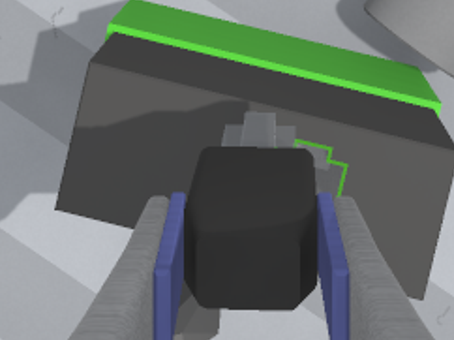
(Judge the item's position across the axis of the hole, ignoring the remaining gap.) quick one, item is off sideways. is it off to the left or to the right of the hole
to the left
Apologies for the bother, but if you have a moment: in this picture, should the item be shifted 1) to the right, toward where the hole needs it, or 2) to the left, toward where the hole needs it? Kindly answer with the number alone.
1
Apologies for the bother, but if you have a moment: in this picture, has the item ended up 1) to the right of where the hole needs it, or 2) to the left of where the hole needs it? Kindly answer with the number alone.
2
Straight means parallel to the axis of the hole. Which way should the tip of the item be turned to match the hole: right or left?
Left
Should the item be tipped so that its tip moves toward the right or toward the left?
Its tip should move toward the left.
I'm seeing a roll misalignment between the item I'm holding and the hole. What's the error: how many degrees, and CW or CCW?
13° CCW
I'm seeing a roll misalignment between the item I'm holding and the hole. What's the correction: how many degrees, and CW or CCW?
13° CW
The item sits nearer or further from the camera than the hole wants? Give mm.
Nearer, 10 mm.
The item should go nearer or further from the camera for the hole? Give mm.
Further, 10 mm.
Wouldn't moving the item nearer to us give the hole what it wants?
No
